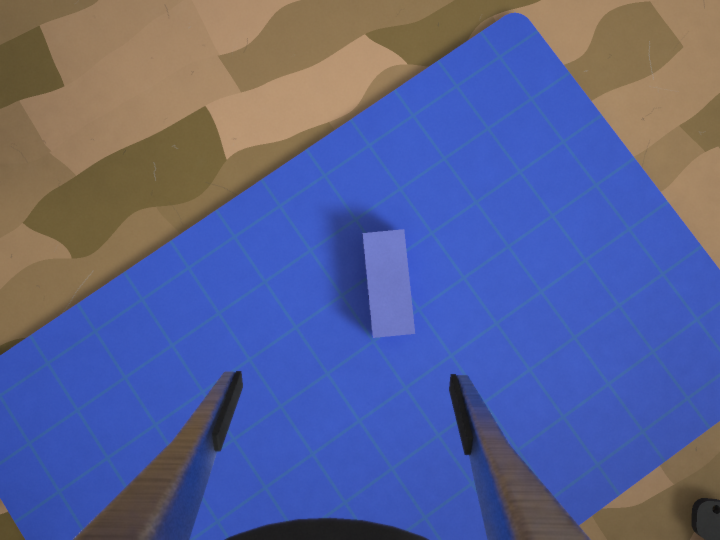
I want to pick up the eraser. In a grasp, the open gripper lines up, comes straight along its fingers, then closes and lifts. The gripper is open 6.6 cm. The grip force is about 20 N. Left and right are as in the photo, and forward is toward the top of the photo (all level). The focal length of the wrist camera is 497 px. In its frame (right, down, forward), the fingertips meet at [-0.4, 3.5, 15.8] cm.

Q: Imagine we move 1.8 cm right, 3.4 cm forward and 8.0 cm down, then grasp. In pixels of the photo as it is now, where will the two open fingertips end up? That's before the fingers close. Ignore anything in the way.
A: [319, 286] and [455, 288]

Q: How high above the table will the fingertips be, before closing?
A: 0.8 cm

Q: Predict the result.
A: It's held firmly, and lifts cleanly.

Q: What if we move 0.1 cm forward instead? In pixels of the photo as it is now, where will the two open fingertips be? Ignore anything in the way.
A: [242, 374] and [449, 377]

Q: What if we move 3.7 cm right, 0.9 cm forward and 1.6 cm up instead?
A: [357, 355] and [586, 358]

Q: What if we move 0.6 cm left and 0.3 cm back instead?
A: [222, 389] and [429, 392]

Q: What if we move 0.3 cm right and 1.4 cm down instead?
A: [260, 373] and [451, 376]

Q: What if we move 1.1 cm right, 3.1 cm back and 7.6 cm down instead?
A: [302, 424] and [444, 426]

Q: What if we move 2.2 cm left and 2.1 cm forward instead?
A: [177, 313] and [381, 316]

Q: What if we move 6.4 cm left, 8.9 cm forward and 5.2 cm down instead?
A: [130, 158] and [280, 160]
